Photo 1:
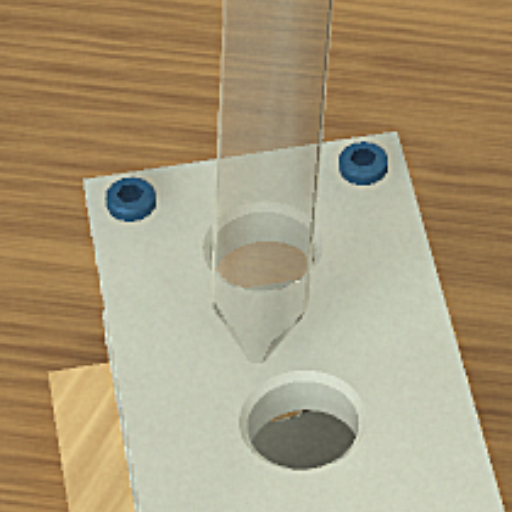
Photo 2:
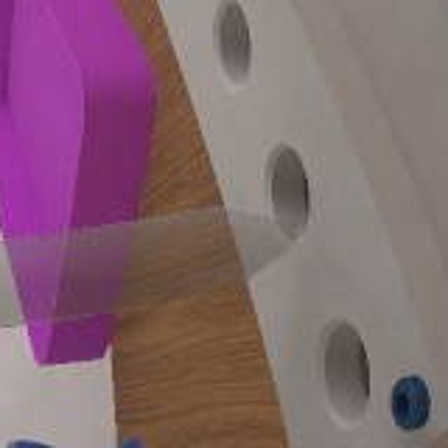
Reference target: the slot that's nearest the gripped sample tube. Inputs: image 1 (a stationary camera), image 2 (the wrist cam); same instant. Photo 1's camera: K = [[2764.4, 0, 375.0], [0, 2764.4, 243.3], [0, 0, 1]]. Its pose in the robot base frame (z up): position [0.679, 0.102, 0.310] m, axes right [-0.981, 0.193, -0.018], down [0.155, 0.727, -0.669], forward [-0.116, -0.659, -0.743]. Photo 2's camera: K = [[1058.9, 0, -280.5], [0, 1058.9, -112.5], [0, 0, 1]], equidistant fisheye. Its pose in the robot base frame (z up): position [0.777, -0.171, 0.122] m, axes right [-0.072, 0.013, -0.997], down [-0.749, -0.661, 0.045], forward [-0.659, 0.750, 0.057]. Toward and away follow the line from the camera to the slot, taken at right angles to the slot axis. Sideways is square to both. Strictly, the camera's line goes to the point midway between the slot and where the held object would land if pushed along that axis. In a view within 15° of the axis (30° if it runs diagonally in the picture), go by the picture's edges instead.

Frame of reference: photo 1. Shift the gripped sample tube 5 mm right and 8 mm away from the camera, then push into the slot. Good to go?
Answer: No. That move goes the wrong way. Swing the gripped sample tube's back end 5 degrees left, pivoting on its tip. Move the gripped sample tube 5 mm right and 8 mm towards the camera. Then slide it straight in.
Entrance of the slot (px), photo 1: (302, 419)
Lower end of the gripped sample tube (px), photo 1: (256, 354)
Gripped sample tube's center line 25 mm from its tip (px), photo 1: (265, 210)
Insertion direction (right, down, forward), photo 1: [0.02, 0.67, 0.74]
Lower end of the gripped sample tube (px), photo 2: (294, 234)
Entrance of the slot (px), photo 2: (285, 195)
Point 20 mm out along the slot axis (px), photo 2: (158, 211)
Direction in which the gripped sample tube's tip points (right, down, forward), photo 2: [0.99, -0.12, -0.12]
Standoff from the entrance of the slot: 3 mm
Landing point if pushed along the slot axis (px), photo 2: (312, 231)
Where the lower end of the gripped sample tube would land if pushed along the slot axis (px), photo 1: (257, 370)
